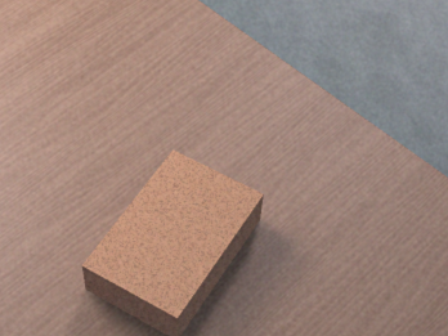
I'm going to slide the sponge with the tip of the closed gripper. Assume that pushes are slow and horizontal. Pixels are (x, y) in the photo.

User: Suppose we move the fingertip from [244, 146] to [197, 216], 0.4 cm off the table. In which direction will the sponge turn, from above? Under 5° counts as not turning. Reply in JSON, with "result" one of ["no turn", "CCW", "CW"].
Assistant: {"result": "no turn"}
